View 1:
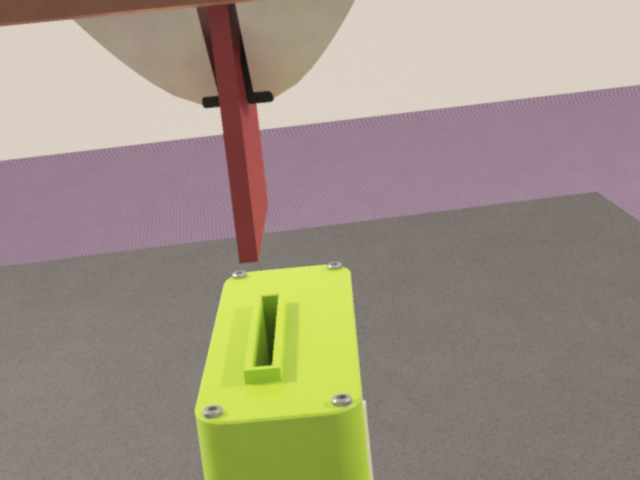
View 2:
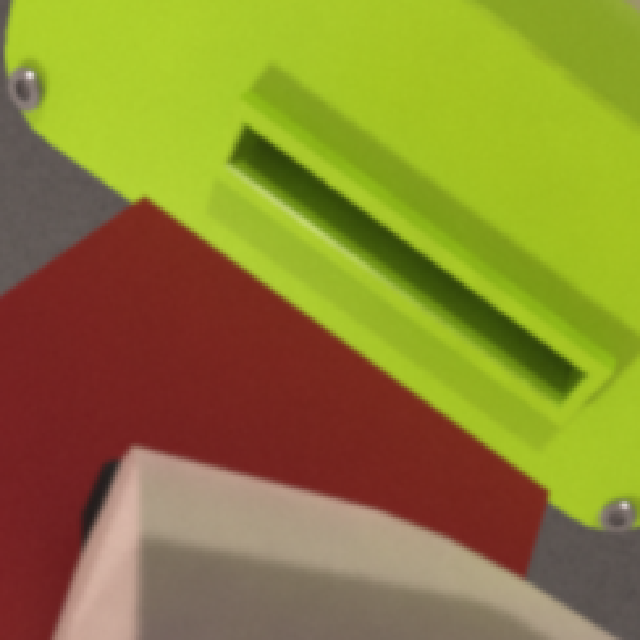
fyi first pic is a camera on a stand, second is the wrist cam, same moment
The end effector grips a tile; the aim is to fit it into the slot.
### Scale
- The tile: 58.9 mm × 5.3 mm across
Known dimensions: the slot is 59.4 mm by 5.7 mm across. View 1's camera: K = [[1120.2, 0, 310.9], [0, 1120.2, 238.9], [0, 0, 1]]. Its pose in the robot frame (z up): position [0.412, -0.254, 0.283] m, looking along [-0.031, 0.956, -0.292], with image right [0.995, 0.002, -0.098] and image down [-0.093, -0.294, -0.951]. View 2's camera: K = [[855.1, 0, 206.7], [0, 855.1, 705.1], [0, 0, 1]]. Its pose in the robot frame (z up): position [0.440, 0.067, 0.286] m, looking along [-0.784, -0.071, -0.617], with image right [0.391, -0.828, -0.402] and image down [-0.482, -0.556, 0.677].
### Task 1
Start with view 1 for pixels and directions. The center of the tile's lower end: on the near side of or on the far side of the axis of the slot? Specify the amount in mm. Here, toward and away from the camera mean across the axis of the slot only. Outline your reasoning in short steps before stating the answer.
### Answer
View 1: leading end at (255, 232), slot at (266, 327)
View 2: leading end at (341, 363), slot at (407, 270)
Let g be the gap along the axis, d the offset away from view 1's camera, and s the offset to the right in view 1
s ≈ 0.0 mm
In view 1 it looks 28.9 mm out along the axis: 0.93 g + 0.36 d = 28.9
In view 2 it looks 0.0 mm across the axis (right is positive): -0.99 d - 0.12 s = 0.0
Solving: g = 31.1 mm, d = 0.0 mm
=> 0.0 mm
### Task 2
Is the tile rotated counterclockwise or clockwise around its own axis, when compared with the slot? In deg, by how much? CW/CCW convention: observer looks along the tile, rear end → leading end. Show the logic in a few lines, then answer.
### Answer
Across its leading end, its midline runs from (246, 232) to (263, 231)
Matched to the slot, that would run from (246, 232) to (263, 231)
So it's rolled about 0°
=> 0 degrees
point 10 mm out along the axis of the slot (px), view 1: (262, 297)
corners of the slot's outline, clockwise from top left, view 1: (261, 295), (278, 293), (272, 364), (252, 366)
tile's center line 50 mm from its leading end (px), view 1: (235, 67)
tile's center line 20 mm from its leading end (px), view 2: (283, 445)
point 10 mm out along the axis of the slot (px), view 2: (388, 297)
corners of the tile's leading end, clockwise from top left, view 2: (145, 194), (550, 490), (521, 518), (130, 236)
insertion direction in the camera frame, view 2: [0.40, -0.68, 0.62]
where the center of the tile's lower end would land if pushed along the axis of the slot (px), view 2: (407, 270)
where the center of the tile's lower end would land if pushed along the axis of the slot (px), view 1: (266, 327)
